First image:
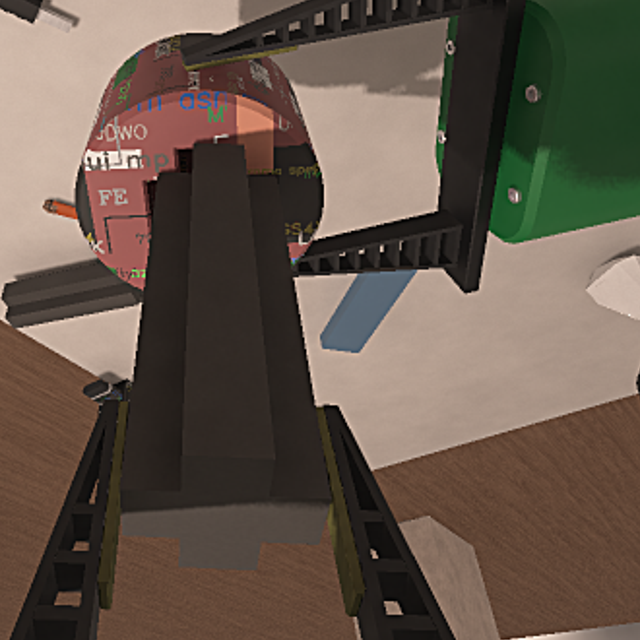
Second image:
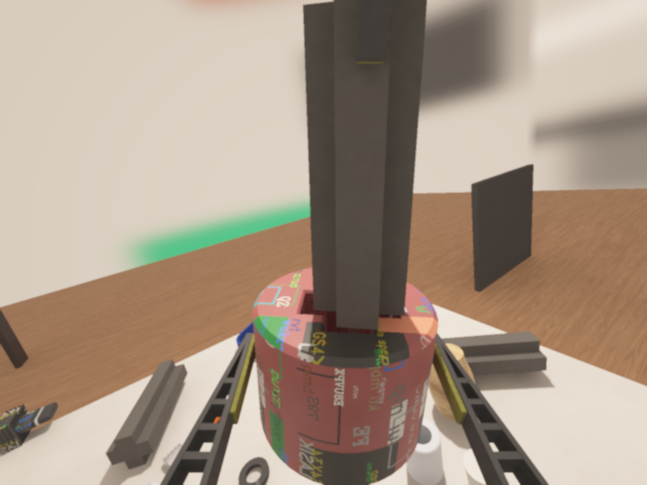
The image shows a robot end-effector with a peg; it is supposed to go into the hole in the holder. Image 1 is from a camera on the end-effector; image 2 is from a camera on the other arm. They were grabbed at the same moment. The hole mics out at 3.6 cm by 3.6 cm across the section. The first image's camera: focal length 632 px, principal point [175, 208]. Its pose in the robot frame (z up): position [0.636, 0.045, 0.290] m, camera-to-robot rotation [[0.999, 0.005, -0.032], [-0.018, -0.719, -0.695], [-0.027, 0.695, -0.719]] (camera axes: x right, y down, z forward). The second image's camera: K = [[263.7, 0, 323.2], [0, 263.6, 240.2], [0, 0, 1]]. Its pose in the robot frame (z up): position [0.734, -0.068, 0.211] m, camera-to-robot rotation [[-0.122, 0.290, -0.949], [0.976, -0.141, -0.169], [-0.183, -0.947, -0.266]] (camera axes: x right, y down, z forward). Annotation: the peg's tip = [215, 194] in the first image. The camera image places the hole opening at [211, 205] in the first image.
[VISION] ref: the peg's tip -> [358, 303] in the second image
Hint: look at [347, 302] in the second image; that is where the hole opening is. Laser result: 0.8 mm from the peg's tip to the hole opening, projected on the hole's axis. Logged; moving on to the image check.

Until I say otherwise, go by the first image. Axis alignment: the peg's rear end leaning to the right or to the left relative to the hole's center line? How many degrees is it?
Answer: left, 0.8°
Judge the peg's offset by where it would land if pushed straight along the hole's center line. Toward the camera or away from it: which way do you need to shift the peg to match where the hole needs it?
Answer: Away
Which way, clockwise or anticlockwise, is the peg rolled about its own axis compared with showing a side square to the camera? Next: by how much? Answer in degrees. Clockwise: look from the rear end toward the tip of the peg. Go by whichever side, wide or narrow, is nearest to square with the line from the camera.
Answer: clockwise, 3.7°
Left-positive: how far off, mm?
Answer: -1.4 mm
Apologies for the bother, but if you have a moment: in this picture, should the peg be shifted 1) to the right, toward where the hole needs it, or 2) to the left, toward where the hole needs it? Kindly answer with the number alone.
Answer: 2
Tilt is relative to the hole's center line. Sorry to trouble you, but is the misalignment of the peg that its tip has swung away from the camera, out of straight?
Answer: No
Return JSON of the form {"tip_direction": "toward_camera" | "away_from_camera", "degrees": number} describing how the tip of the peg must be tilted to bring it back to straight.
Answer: {"tip_direction": "away_from_camera", "degrees": 1.9}
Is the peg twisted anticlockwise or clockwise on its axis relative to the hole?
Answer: clockwise
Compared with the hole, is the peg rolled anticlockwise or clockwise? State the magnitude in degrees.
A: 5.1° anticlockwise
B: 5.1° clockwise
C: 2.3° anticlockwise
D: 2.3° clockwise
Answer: B
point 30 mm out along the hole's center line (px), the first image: [213, 270]
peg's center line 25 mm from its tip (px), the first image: [217, 249]
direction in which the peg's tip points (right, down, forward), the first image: [0.04, -0.57, 0.82]
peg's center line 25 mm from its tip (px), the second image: [359, 241]
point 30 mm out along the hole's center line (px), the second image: [350, 229]
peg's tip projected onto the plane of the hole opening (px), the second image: [358, 305]
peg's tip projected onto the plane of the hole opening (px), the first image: [215, 193]
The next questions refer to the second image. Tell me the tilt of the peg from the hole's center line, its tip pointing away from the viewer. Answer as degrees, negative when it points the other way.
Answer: -0.7
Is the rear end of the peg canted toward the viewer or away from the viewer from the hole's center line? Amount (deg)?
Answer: away, 0.7°
